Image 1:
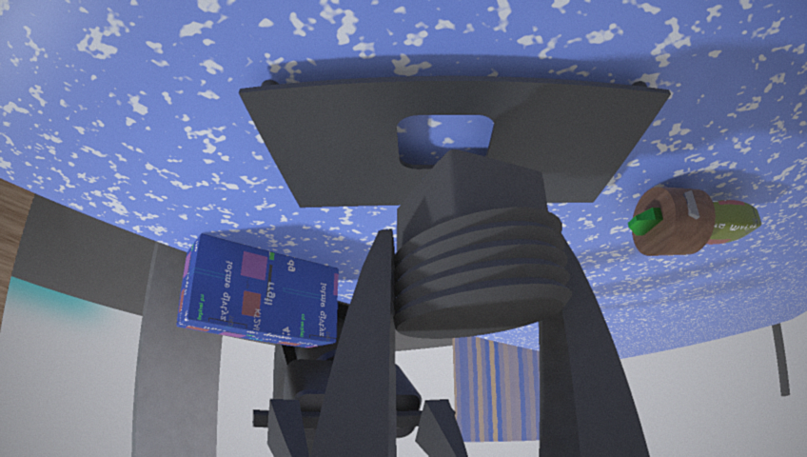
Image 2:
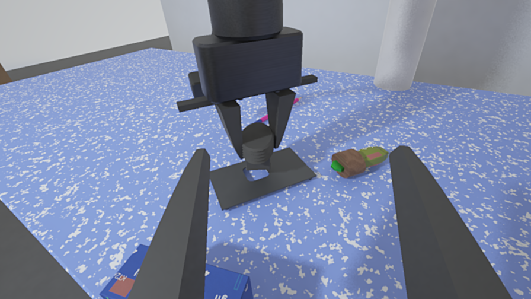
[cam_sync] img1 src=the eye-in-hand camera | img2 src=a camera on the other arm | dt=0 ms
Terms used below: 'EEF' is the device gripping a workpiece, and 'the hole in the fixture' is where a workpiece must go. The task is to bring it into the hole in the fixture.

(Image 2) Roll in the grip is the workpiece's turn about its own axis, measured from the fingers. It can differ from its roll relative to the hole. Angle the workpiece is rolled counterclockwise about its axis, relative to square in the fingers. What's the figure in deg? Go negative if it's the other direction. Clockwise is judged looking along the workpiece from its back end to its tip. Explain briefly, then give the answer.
Across its tip, its midline runs from (251, 164) to (266, 164)
Square in the fingers, that would run from (252, 166) to (265, 162)
So it's rolled about 24° clockwise
So: -24
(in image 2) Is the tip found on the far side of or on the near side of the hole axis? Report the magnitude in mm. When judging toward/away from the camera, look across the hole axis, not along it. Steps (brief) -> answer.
Image 2: tip at (258, 164), hole at (255, 171)
Image 1: tip at (463, 171), hole at (444, 144)
Let g be the gap along the axis, d the offset away from image 2's camera, and s the offset to the right in image 2
s ≈ 4.4 mm
In image 2 it looks 7.5 mm out along the axis: 0.76 g + 0.65 d - 0.01 s = 7.5
In image 1 it looks 7.3 mm out along the axis: 0.82 g - 0.52 d + 0.24 s = 7.3
Solving: g = 8.6 mm, d = 1.6 mm
So: Far side, 1.6 mm
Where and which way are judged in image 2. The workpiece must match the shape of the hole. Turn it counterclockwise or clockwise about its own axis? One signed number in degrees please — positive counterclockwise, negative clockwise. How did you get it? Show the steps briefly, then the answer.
Across its tip, its midline runs from (251, 164) to (266, 164)
Matched to the hole, that would run from (252, 166) to (265, 162)
So it's rolled about 24° clockwise
So: 24
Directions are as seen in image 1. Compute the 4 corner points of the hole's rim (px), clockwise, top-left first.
(395, 115), (497, 115), (484, 168), (399, 169)
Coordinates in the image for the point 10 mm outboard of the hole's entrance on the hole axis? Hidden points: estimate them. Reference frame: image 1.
(446, 175)
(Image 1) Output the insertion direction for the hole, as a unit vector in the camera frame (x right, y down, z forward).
[-0.01, -0.91, 0.41]
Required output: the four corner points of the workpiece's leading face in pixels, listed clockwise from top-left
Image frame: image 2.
(251, 160), (266, 159), (266, 169), (251, 169)
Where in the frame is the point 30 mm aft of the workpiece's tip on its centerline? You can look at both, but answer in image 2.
(257, 142)
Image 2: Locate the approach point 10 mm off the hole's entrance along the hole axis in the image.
(255, 164)
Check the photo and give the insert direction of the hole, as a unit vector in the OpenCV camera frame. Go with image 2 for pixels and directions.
[0.04, 0.82, 0.57]
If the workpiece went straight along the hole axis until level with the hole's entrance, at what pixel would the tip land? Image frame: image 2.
(259, 170)
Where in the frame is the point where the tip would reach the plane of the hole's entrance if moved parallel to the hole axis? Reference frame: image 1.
(461, 144)
